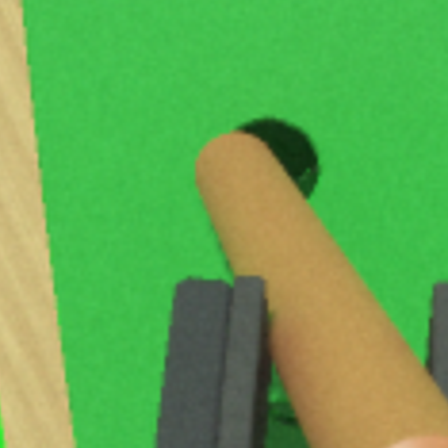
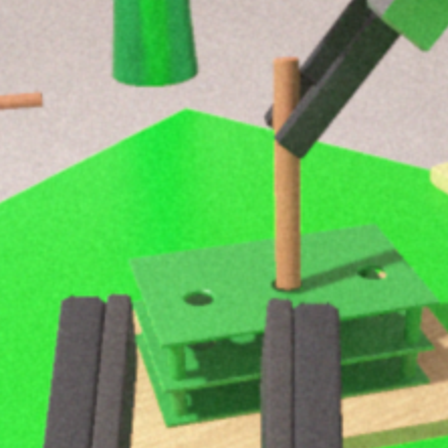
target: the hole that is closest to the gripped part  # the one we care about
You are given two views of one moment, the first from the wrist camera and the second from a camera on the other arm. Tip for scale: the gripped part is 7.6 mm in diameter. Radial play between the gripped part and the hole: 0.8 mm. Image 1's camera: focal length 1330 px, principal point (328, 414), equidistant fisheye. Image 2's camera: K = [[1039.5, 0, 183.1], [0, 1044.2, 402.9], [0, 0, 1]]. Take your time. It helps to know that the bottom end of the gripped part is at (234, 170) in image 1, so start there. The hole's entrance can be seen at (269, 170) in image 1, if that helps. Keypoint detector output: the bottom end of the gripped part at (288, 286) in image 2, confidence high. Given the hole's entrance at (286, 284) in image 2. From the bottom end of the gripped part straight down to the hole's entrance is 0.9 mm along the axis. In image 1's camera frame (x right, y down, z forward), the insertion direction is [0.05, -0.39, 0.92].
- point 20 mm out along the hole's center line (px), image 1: (246, 224)
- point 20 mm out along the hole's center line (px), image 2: (288, 226)
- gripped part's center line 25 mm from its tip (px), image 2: (287, 205)
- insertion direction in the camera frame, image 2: [0.04, 0.80, 0.59]
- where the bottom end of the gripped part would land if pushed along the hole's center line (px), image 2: (288, 289)
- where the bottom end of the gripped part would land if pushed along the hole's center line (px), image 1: (235, 168)
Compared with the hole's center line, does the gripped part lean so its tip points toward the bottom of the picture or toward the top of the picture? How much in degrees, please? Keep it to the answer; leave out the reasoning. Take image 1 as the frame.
2 degrees up
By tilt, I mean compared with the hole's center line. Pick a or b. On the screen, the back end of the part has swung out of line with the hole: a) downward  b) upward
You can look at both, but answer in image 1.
a
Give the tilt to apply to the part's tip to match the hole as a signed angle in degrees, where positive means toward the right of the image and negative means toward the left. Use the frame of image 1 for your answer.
+14°
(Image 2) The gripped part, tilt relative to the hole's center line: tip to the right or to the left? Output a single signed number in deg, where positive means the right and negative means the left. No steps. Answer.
2
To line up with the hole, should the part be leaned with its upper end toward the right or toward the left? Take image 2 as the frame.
Its upper end should be leaned toward the right.
